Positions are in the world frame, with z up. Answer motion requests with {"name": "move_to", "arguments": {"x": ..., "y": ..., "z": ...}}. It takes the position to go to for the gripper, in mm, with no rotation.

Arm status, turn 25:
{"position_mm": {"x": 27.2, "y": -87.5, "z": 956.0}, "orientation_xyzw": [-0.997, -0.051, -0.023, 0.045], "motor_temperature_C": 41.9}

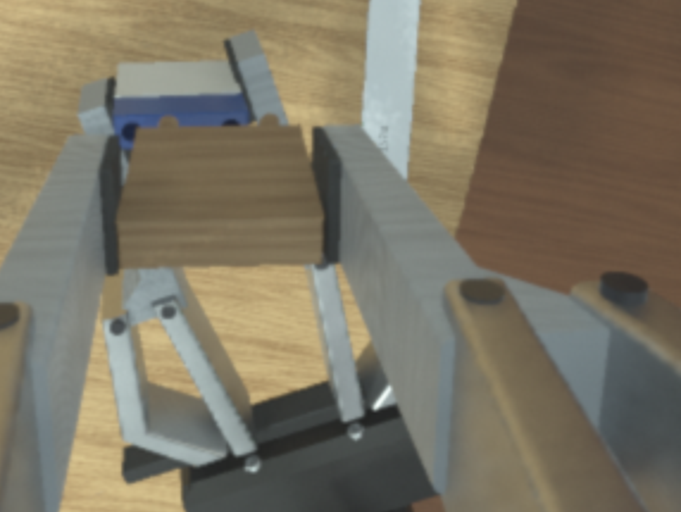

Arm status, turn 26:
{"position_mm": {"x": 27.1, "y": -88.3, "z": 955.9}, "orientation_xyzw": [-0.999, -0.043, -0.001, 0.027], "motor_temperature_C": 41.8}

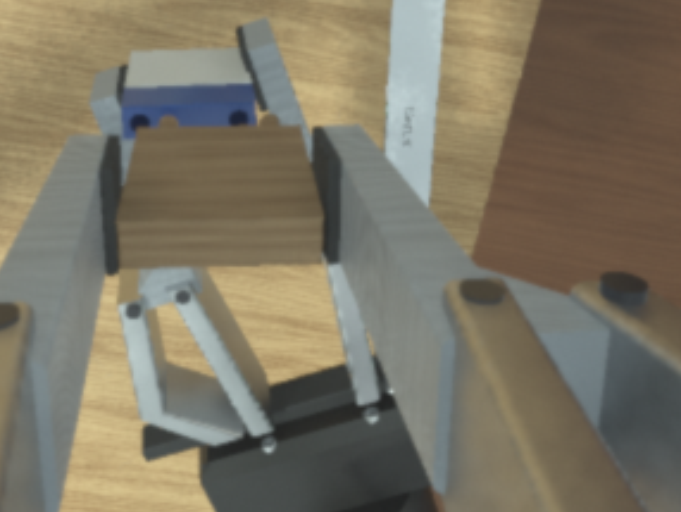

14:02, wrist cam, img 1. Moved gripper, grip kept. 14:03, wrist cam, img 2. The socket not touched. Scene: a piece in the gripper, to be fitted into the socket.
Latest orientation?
[-0.999, -0.043, -0.001, 0.027]

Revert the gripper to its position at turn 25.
{"name": "move_to", "arguments": {"x": 27.2, "y": -87.5, "z": 956.0}}
